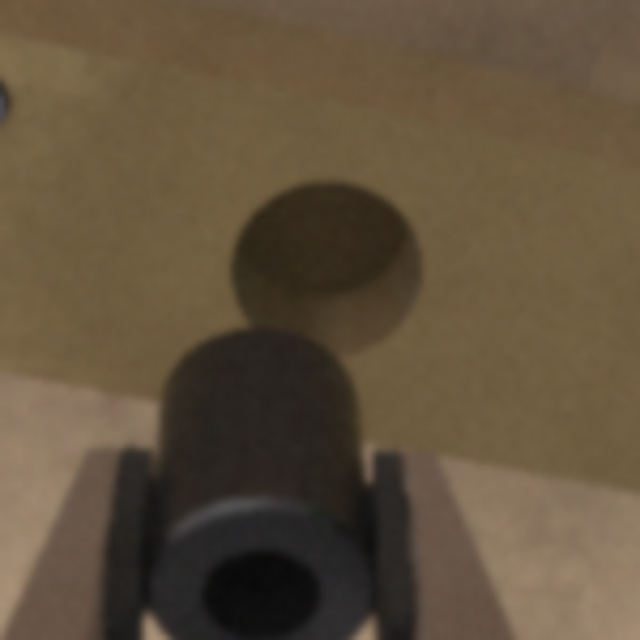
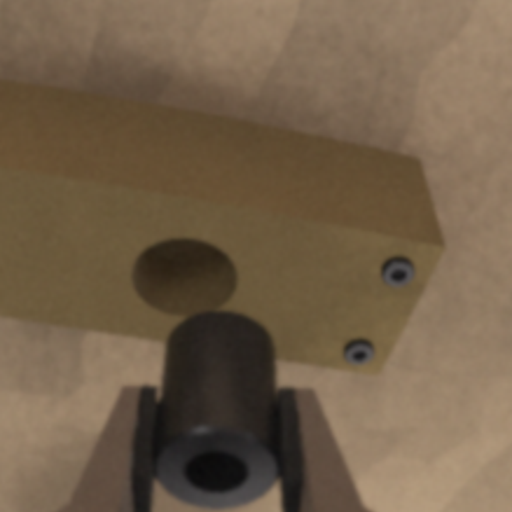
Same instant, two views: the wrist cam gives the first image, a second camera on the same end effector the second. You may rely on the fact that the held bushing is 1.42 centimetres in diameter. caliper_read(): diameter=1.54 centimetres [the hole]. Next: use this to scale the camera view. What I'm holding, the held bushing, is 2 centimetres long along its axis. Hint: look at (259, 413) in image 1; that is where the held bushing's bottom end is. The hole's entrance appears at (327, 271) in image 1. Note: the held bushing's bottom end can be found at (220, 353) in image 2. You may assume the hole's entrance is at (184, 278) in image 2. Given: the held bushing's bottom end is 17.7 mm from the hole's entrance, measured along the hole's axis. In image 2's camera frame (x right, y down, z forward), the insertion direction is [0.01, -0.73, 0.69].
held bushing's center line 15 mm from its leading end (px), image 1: (260, 547)
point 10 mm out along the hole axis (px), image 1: (332, 324)
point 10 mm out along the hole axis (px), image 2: (181, 328)
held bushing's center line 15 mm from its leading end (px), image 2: (217, 441)
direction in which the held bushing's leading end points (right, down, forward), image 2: [0.02, -0.65, 0.76]
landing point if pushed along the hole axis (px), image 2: (221, 261)
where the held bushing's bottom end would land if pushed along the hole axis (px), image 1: (259, 309)
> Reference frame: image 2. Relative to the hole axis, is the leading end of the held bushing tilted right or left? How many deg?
right, 1 degree
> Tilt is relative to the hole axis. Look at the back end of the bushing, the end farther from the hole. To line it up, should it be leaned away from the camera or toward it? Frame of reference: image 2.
Away
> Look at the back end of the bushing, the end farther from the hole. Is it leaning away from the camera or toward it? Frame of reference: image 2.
Toward it
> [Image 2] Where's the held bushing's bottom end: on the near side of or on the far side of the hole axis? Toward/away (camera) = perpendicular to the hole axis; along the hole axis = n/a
near side
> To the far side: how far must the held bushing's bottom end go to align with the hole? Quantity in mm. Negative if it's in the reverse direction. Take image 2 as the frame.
3.6
